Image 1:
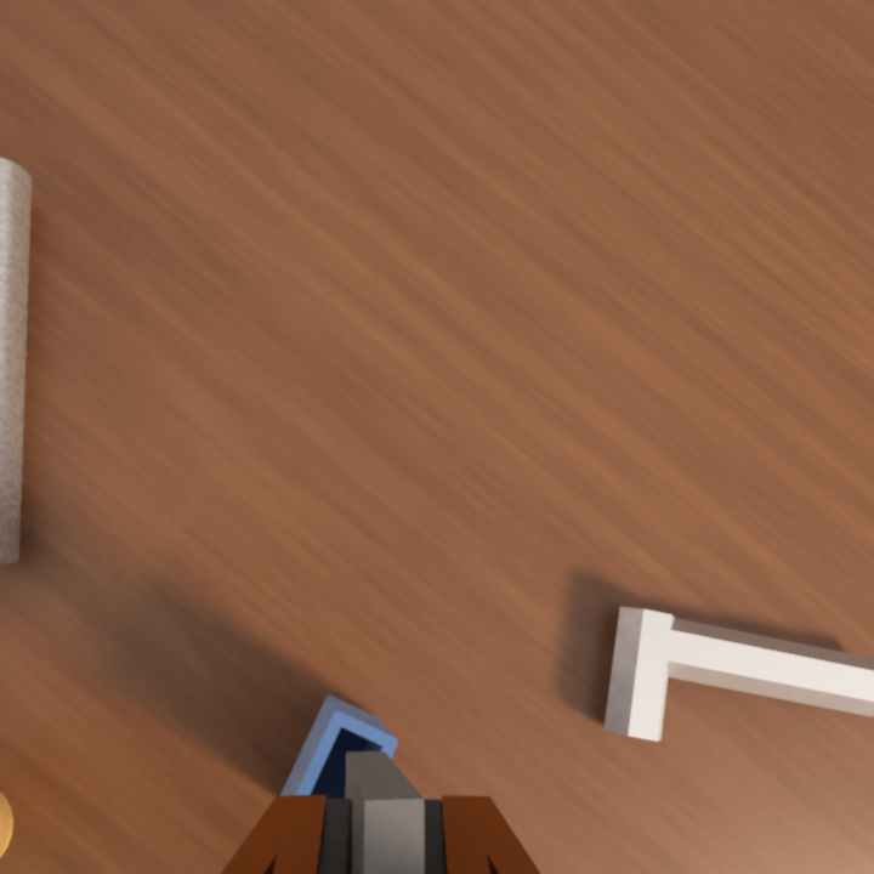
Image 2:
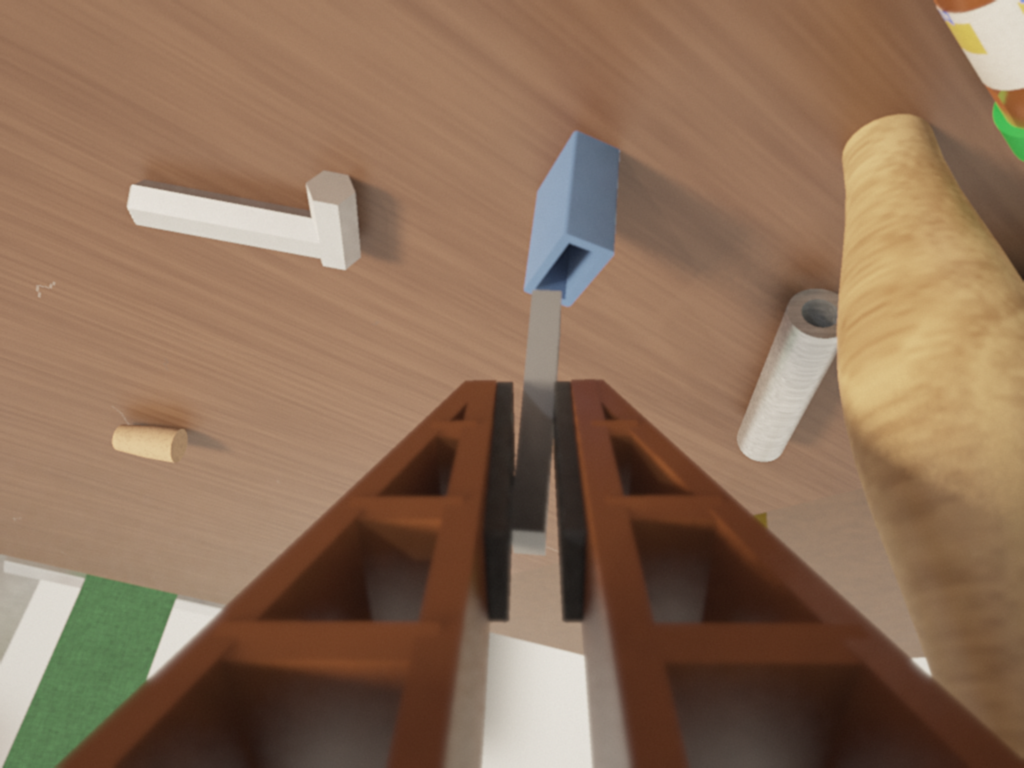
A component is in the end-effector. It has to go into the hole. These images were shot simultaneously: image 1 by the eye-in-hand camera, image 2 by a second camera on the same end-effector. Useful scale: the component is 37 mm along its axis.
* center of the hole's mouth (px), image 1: [338, 788]
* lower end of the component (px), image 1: [364, 806]
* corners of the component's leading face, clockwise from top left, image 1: [346, 752], [384, 751], [383, 862], [344, 863]
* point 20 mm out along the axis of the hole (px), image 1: [349, 825]
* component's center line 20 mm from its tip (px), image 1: [377, 840]
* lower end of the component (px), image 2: [547, 312]
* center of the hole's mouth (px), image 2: [566, 272]
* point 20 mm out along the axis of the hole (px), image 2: [556, 374]
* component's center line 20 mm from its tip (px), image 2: [537, 426]
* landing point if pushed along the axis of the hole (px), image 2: [552, 269]
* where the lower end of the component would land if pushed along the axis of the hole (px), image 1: [358, 791]
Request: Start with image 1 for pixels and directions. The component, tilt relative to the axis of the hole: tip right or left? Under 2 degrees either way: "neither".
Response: neither
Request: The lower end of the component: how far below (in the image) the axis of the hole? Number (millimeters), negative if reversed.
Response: 0.5
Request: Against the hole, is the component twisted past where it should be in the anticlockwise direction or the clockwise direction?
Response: anticlockwise
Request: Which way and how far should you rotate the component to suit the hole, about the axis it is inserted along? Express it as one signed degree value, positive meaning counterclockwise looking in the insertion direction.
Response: -24.8°
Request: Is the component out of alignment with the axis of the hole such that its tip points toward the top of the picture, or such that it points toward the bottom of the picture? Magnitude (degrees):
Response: 2.8 degrees down
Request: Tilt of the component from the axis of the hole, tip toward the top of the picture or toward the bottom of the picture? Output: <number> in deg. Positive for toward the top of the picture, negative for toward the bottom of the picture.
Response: -2.8
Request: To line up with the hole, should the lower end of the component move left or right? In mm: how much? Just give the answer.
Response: 2.5 mm left
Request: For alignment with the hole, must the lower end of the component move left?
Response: yes
